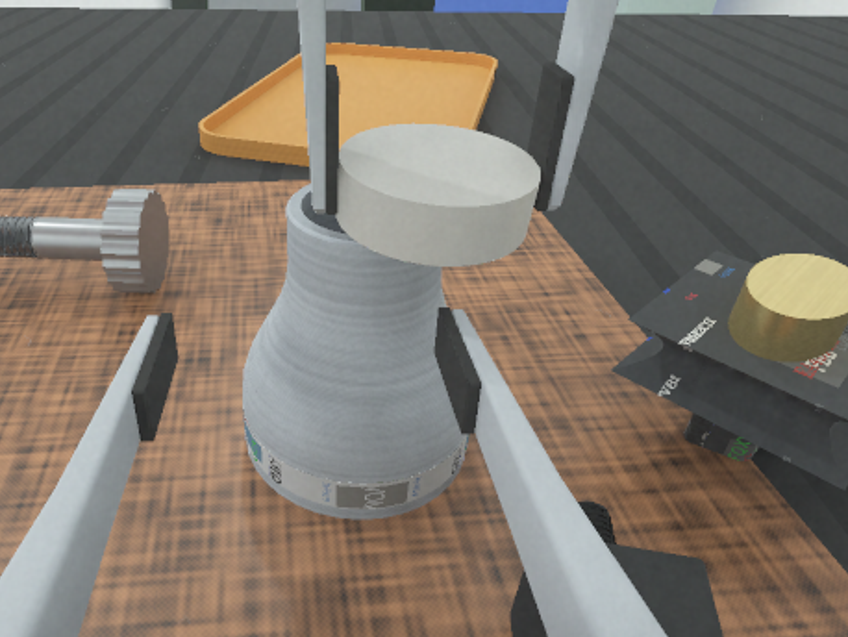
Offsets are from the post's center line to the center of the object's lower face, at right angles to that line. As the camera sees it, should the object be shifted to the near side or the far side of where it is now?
the far side

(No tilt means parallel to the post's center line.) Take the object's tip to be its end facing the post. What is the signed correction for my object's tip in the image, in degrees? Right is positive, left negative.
2°

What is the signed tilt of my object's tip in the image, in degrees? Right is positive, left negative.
-2°

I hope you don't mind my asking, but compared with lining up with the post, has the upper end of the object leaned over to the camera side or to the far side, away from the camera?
Camera side

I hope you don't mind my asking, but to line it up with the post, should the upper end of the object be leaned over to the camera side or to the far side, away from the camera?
Far side

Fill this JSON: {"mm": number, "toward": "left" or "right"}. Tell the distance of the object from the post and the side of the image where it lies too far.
{"mm": 13.9, "toward": "right"}
